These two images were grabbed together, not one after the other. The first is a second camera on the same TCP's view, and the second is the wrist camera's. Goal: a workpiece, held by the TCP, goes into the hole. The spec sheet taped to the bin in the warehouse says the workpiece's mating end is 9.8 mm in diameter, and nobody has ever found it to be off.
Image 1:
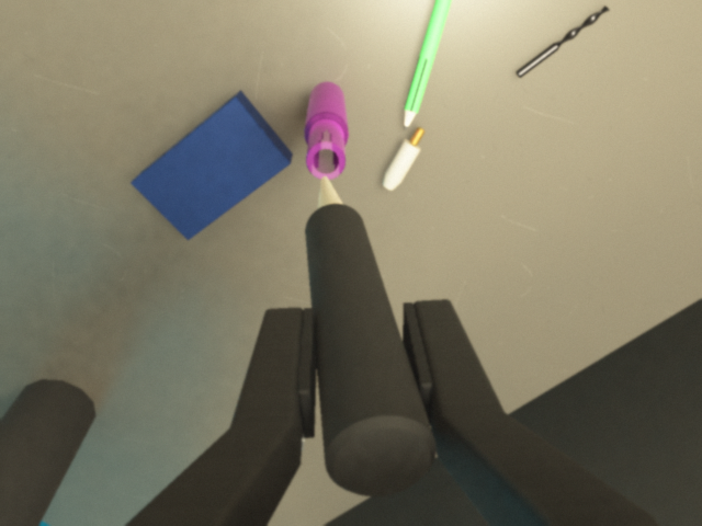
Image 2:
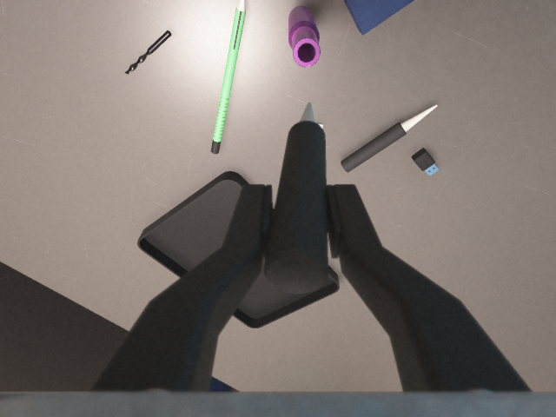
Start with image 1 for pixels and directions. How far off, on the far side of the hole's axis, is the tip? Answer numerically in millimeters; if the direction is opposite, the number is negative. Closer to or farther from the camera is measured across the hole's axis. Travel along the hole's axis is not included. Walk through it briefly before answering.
Image 1: tip at (324, 179), hole at (325, 161)
Image 2: tip at (309, 104), hole at (306, 52)
Let g be the gap along the axis, d the offset away from image 1's camera, and s the offset to the right in image 1
s ≈ -0.3 mm
In image 1 it looks 5.4 mm out along the axis: 0.31 g + 0.95 d = 5.4
In image 2 it looks 21.9 mm out along the axis: 0.22 g - 0.93 d - 0.3 s = 21.9
Solving: g = 51.8 mm, d = -11.2 mm
So: -11.2

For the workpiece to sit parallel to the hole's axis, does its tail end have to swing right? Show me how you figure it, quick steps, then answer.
Tip at (324, 179)
50 mm back along its center line: (340, 255)
If it were straight, that would be at (322, 256)
The difference has a component of 17.5 px right
At about 4.53 px/mm, that's 17.5 / 4.53 = 3.9 mm
Its tail end leans asin(3.9 / 50) = 4° that way, so its tip points left
So: no

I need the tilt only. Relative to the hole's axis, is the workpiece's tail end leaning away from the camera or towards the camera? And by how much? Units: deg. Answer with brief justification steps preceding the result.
If it were straight, the workpiece would be seen about 20° from end-on
It's seen about 20° from end-on
Its tail end leans 20 - 20 = 0°
So: 0 deg
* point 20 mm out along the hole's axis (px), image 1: (325, 178)
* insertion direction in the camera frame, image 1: [-0.04, -0.48, 0.88]
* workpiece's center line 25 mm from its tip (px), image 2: (307, 125)
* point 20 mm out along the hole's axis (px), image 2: (308, 61)
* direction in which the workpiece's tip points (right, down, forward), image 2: [0.08, -0.60, 0.80]
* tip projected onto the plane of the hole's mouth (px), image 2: (304, 72)
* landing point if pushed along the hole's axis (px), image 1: (325, 133)
